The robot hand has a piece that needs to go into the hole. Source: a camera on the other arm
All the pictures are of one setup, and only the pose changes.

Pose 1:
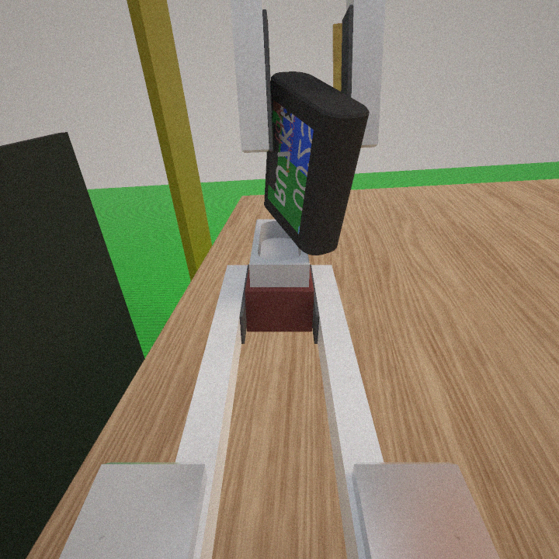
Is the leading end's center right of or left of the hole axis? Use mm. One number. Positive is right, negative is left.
6
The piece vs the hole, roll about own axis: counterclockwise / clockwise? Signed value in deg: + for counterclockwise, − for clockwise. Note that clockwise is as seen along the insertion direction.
28
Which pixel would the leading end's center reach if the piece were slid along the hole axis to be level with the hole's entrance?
[297, 240]

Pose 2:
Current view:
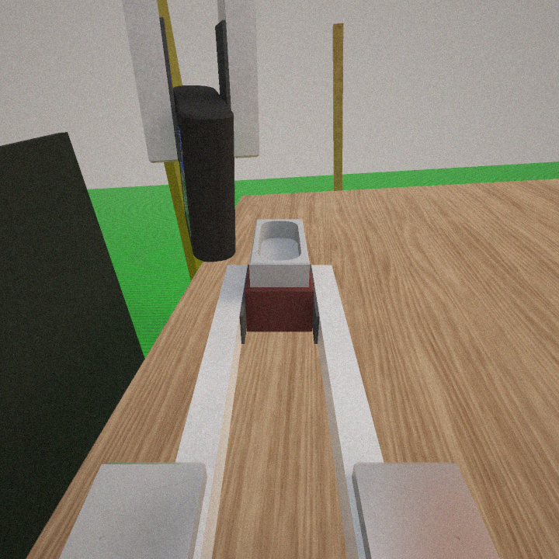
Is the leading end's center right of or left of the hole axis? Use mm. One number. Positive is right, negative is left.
-23
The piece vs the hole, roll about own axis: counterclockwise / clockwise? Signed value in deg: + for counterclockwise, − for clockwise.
18
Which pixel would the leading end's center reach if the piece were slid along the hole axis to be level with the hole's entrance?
[209, 241]

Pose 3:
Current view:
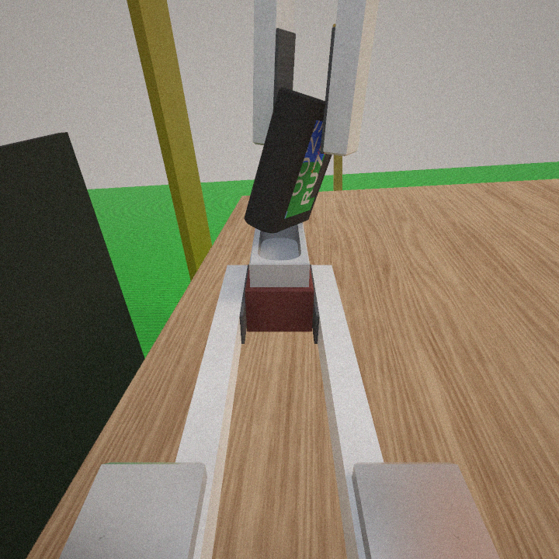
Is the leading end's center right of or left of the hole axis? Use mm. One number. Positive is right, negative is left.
0
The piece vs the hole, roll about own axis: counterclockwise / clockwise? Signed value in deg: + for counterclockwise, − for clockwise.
-29
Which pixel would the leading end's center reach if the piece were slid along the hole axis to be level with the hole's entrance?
[278, 228]

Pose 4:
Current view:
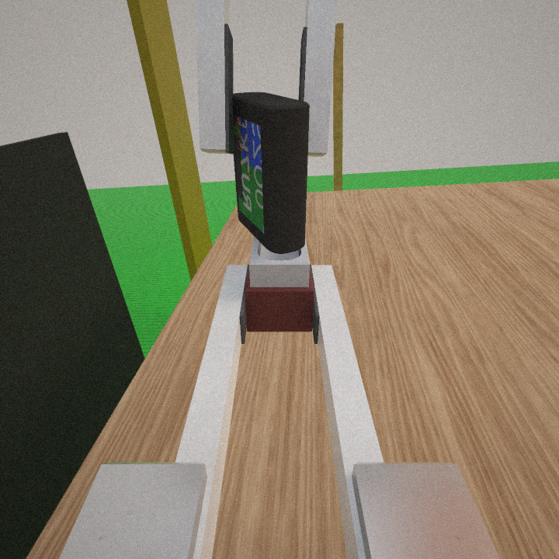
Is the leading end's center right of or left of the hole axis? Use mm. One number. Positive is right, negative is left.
-3
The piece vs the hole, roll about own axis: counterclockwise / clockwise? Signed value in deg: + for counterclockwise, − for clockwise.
26
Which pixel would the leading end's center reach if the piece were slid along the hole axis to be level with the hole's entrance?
[269, 238]

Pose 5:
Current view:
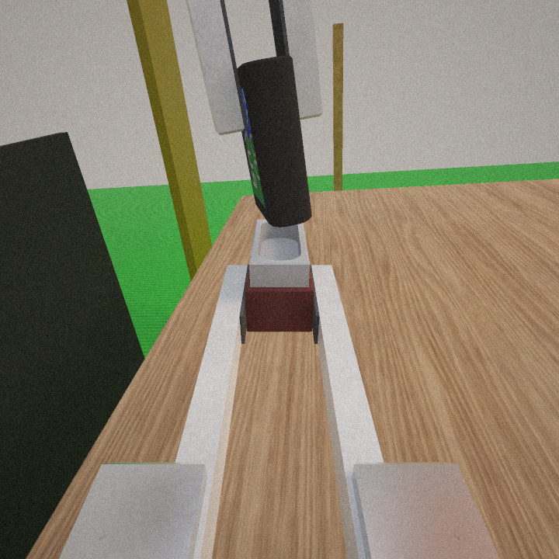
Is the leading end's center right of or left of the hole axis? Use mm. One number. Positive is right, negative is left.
1
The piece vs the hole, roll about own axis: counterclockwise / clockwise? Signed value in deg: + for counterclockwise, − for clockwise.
13
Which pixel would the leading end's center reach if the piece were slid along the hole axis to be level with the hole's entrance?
[281, 241]
